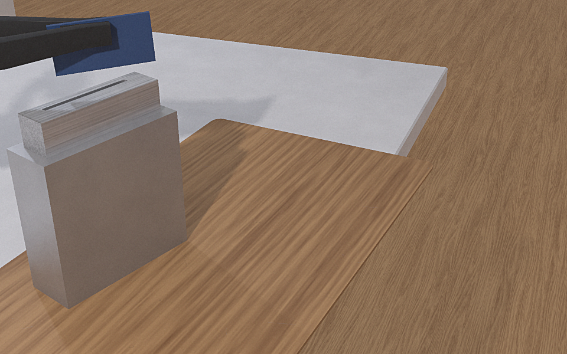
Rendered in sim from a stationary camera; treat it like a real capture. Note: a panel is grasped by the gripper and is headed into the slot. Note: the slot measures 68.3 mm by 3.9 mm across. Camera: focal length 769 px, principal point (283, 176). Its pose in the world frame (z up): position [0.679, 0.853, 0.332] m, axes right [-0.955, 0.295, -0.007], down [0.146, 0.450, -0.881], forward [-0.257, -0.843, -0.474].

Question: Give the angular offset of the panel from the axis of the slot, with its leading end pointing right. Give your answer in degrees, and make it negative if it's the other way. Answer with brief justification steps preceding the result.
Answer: Leading end at (106, 67)
30 mm back along its center line: (99, 25)
If it were straight, that would be at (101, 25)
The difference has a component of 1.8 px left
At about 1.54 px/mm, that's 1.8 / 1.54 = 1.2 mm
Its top leans asin(1.2 / 30) = 2° that way, so its leading end points right
Answer: 2

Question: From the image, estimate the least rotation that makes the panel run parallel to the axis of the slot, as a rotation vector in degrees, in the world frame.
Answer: [2, -2, 0]

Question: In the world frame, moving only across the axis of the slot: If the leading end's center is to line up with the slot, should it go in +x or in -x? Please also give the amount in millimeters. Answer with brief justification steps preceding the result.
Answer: Move right ≈ -15.5 mm, along [-1.00, 0.04, 0.00]
Move away from the camera ≈ -9.3 mm, along [-0.04, -1.00, 0.00]
x: -15.5 × -1.0 + -9.3 × -0.04 = 15.9 mm
Answer: +x, 15.9 mm

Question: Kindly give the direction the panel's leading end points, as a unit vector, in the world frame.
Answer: [-0.04, -0.04, -1.00]

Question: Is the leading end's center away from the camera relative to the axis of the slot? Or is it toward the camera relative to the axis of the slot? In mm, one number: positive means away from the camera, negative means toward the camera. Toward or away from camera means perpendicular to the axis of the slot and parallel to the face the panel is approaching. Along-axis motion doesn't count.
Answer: 9.3

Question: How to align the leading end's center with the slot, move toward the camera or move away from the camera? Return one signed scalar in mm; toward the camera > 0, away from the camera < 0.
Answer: 9.3

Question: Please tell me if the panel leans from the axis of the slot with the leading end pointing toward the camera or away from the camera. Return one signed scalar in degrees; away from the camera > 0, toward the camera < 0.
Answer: 2

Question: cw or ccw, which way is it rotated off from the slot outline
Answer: cw

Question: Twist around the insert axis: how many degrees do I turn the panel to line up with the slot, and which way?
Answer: 32°, counterclockwise
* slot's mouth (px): (86, 94)
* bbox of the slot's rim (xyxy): [41, 79, 127, 110]
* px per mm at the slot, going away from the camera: 0.5
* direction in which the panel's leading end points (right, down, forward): [0.04, 0.86, 0.52]
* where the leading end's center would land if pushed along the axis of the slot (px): (108, 87)
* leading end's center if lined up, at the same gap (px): (83, 74)
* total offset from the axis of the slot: 18.1 mm
